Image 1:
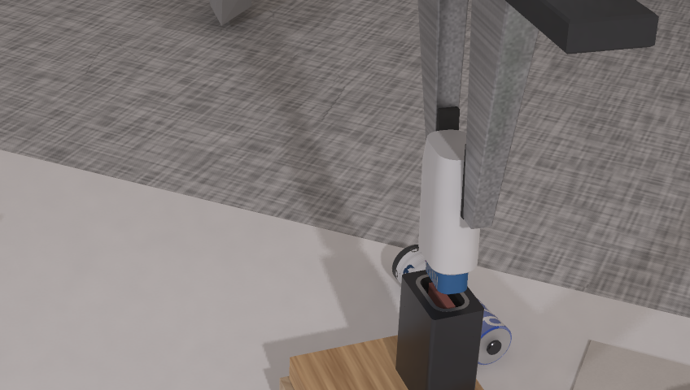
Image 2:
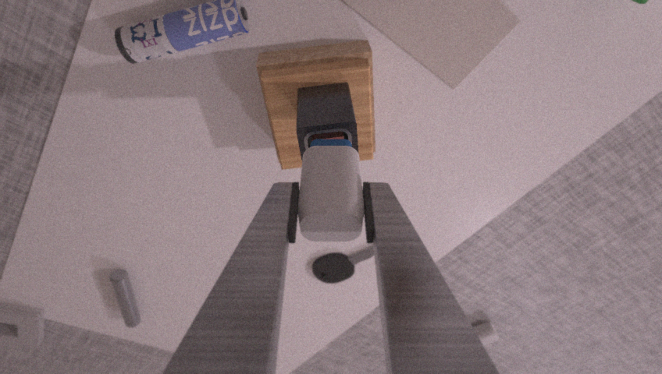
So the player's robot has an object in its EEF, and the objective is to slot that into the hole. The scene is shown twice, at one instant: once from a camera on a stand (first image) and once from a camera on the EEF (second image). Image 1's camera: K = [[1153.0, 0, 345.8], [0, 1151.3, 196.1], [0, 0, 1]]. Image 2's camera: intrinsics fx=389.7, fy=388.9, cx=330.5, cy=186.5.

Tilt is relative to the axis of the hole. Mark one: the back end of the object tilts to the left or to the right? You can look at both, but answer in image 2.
left
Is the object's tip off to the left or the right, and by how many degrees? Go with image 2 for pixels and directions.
The right, 3.0°
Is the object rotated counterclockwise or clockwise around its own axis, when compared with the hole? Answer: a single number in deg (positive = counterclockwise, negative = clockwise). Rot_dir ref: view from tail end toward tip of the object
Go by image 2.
-5.8
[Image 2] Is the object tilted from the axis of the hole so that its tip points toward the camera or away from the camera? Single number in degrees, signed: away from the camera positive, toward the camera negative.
-0.3
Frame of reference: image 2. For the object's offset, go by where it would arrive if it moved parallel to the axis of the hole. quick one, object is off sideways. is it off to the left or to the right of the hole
to the right
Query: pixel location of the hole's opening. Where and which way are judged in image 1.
(442, 291)
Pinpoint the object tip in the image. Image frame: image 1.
(446, 279)
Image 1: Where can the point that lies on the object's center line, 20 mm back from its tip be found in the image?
(450, 210)
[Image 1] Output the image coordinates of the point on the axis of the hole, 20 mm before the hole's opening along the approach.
(448, 225)
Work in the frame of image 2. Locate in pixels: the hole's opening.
(328, 142)
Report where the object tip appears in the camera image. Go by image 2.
(331, 148)
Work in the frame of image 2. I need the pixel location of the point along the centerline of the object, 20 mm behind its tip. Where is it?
(331, 185)
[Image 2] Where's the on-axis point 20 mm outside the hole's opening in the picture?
(331, 177)
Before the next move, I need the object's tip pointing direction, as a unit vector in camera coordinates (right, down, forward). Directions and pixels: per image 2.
[0.00, -0.64, 0.76]
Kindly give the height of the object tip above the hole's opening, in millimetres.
4.4
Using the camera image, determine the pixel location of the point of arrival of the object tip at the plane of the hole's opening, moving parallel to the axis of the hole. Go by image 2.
(330, 141)
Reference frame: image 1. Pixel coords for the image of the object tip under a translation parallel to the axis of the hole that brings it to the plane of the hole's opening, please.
(444, 293)
